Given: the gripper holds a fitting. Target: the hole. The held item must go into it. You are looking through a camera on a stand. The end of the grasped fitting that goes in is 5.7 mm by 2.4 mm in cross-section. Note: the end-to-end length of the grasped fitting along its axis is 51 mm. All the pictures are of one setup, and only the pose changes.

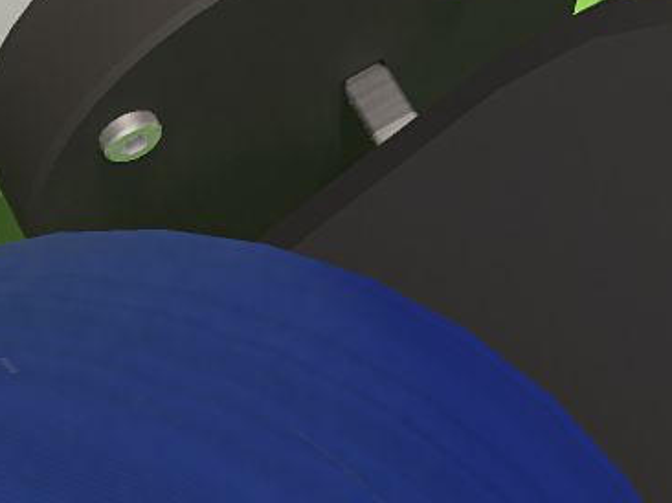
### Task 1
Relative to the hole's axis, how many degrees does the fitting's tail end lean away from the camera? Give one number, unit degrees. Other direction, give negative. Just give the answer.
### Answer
0
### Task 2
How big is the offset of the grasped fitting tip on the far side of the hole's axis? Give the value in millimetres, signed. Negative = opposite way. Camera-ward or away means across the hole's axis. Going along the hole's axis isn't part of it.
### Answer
0.0
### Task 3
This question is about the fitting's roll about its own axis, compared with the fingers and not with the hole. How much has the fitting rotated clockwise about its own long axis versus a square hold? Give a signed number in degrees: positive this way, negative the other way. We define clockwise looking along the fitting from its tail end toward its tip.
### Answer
21
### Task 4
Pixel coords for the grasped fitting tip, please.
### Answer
[362, 75]
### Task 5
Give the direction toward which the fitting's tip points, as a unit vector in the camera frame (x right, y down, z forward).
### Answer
[-0.52, -0.75, 0.41]
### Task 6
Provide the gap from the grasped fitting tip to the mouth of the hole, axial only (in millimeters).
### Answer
0.2 mm

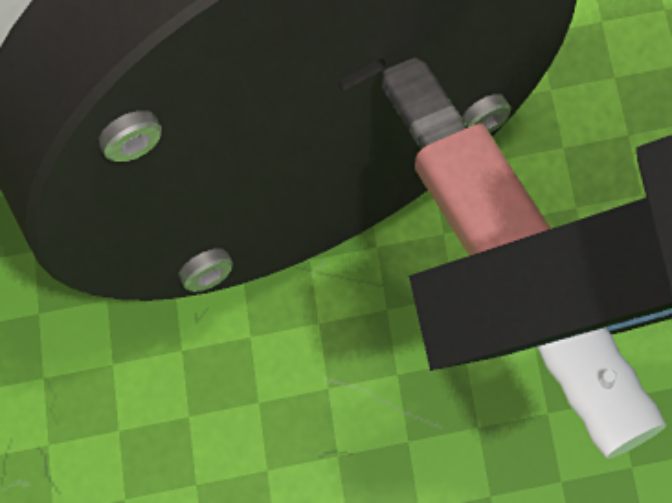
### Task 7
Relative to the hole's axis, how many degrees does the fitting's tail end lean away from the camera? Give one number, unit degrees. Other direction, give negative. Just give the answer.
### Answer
0
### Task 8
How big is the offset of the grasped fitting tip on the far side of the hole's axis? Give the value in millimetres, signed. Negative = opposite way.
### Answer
0.7
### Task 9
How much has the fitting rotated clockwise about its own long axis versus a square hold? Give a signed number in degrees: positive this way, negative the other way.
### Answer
-32
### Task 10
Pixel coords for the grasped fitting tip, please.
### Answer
[399, 68]
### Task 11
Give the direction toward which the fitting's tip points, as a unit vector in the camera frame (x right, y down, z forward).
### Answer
[-0.52, -0.75, 0.41]
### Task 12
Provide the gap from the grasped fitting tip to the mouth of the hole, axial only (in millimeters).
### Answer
1.4 mm

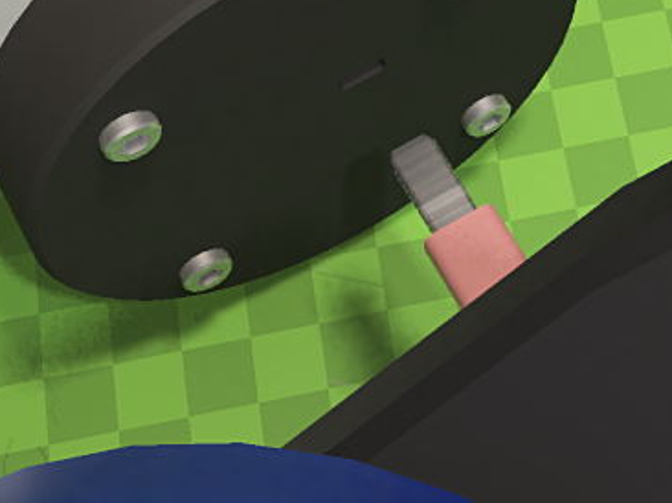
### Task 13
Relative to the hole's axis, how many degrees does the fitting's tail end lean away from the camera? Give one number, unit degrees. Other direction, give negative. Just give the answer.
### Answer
0
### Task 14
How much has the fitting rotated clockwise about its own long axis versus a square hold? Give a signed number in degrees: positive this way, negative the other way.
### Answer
22
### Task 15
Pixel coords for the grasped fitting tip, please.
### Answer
[408, 146]
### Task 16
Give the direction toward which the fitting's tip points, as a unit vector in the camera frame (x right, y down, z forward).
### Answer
[-0.52, -0.75, 0.41]
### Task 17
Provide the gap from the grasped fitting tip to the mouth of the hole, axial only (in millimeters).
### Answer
10.7 mm

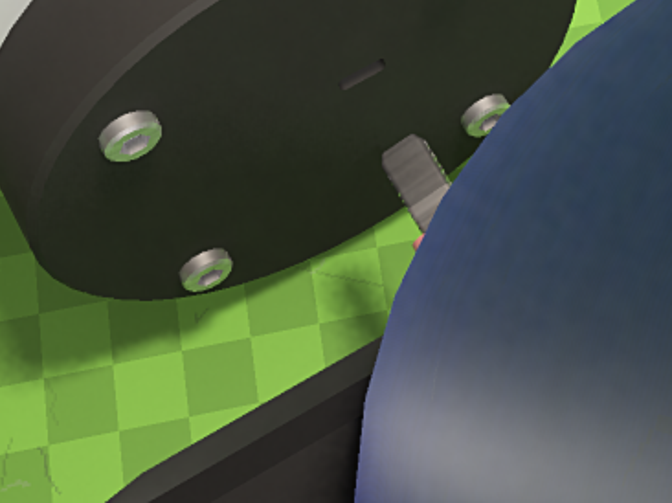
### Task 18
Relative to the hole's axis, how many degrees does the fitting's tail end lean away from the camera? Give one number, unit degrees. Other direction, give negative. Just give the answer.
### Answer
0
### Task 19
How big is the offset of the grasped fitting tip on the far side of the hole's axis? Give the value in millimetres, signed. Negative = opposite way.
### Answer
4.1
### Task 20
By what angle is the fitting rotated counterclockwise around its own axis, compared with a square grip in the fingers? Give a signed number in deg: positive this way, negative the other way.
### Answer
14
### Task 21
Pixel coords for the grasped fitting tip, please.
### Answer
[399, 146]
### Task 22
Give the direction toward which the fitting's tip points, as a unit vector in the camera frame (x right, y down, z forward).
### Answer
[-0.51, -0.76, 0.41]
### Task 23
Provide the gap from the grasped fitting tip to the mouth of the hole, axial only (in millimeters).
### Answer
8.2 mm

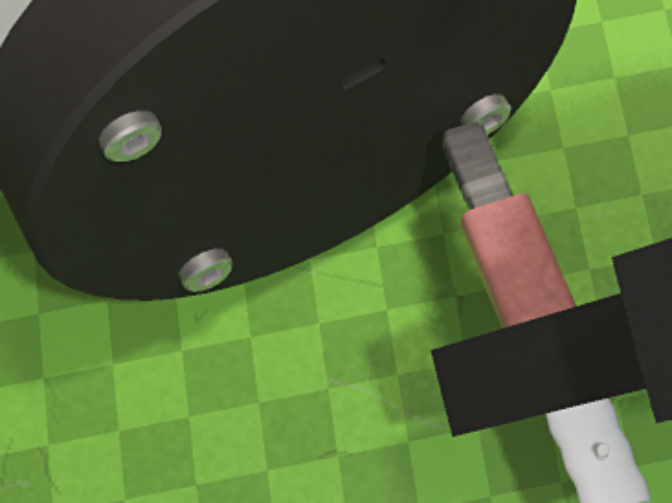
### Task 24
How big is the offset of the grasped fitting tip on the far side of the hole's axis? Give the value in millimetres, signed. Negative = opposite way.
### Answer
21.0
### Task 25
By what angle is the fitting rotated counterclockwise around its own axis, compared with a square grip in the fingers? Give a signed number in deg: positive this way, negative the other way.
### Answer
31
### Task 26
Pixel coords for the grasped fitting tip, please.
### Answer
[460, 129]
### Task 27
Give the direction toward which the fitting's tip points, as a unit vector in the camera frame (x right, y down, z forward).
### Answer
[-0.38, -0.82, 0.42]
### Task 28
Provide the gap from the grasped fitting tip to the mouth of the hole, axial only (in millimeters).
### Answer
2.9 mm

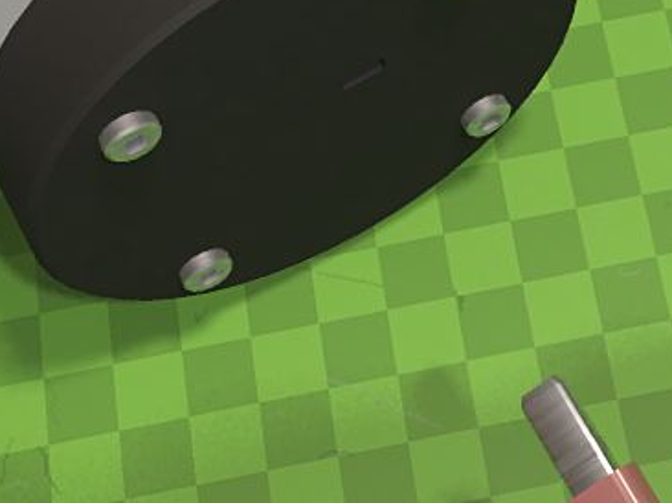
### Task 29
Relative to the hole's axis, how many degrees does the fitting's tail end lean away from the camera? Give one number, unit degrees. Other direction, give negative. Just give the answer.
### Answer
10
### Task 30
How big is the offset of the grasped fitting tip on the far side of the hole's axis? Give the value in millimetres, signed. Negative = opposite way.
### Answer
-1.0
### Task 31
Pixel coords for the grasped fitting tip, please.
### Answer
[539, 386]
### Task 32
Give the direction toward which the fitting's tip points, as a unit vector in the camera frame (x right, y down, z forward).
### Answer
[-0.52, -0.82, 0.25]
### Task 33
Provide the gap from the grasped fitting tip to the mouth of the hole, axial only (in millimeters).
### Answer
42.7 mm

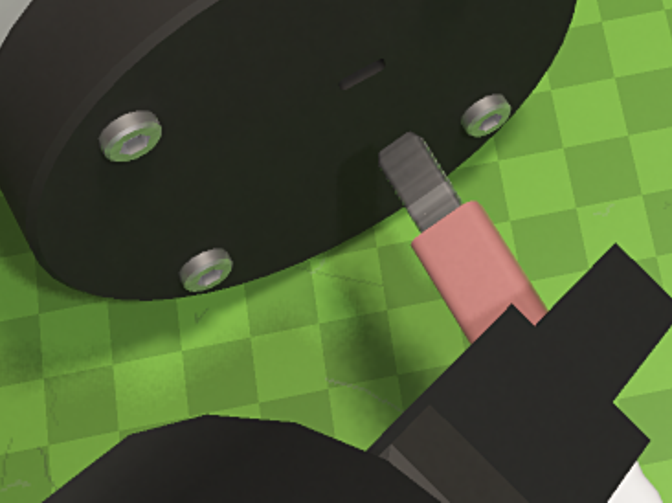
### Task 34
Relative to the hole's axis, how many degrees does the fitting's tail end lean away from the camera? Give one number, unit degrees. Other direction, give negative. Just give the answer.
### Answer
0
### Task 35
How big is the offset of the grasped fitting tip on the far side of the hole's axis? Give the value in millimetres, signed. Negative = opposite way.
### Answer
0.7
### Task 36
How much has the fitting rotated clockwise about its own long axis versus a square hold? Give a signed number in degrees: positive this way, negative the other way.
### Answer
27
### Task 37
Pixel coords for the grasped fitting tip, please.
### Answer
[396, 144]
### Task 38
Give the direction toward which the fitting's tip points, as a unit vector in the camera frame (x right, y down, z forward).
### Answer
[-0.52, -0.75, 0.41]
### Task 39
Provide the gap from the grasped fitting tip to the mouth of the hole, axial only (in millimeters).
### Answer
9.4 mm

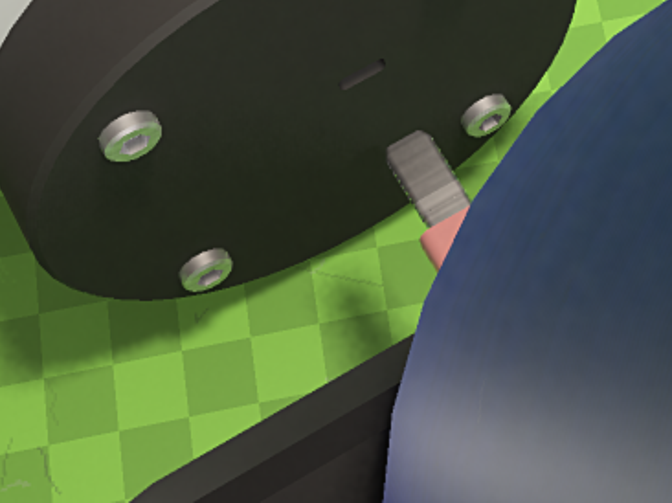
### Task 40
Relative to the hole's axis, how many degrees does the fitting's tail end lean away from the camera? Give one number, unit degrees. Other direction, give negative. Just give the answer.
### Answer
0
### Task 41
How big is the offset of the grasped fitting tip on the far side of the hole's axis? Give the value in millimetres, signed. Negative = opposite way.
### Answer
0.0
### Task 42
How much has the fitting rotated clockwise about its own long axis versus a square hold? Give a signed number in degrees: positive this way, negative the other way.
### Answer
0
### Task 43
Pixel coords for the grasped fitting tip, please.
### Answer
[404, 141]
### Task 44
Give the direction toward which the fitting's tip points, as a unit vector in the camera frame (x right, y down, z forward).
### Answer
[-0.52, -0.75, 0.41]
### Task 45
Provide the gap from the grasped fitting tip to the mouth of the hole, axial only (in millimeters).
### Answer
10.0 mm
